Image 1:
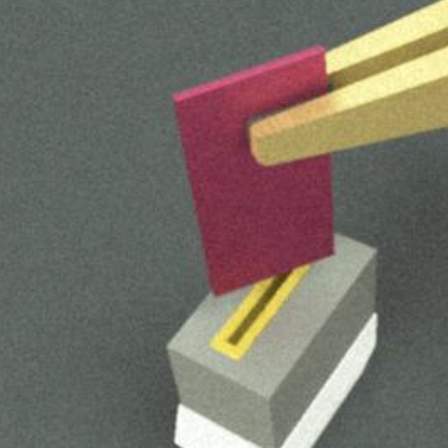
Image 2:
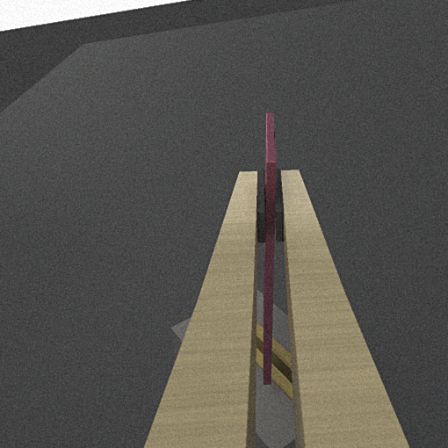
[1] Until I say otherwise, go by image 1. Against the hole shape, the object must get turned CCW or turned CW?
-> CCW

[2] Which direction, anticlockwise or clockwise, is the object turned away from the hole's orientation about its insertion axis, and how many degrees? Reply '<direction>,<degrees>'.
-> clockwise,36.0

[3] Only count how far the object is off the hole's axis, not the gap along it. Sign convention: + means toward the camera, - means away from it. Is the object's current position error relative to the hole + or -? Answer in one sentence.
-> The error is -.

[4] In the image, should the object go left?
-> Yes

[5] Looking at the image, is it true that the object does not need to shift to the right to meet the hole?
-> Yes

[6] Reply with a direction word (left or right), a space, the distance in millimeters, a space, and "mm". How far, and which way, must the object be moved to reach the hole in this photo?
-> left 2.6 mm

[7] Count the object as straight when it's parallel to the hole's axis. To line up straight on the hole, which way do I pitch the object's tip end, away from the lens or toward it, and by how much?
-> Away from the lens, 2.1°

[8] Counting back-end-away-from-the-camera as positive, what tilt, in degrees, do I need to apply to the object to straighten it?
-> -2.1 degrees

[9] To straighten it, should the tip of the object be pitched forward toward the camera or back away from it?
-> The tip should be pitched back away from the camera.
